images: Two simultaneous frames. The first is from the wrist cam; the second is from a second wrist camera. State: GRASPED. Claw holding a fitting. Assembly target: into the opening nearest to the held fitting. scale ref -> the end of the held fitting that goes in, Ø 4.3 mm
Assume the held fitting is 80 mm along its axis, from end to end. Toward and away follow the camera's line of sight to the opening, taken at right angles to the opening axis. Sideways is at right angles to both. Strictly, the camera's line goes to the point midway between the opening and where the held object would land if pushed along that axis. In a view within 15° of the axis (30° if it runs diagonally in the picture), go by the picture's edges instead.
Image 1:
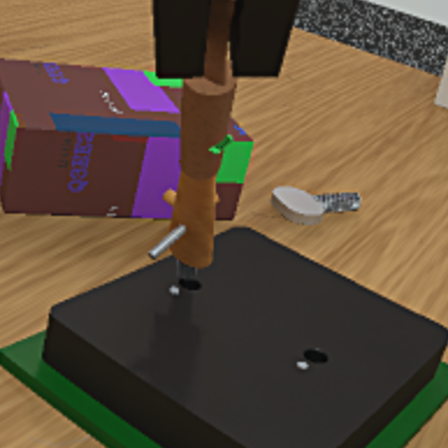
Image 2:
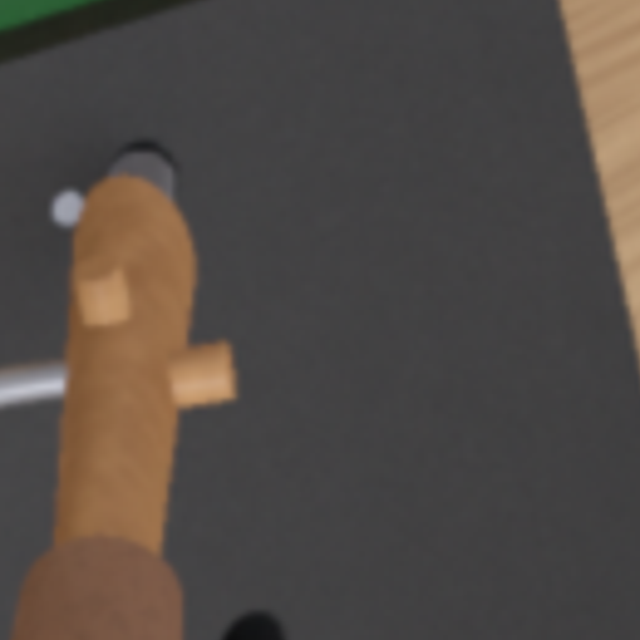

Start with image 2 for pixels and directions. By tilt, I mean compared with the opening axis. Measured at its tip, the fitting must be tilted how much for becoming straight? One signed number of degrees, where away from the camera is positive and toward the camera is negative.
-14°

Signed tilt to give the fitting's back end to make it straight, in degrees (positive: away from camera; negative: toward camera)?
+14°

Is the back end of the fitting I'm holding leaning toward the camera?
Yes.

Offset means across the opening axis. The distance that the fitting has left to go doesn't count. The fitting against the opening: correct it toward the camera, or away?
away

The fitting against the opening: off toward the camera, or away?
toward the camera

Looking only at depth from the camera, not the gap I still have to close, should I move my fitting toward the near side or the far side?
Toward the far side.

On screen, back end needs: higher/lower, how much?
Higher, 27°

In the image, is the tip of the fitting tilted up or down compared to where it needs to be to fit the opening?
up
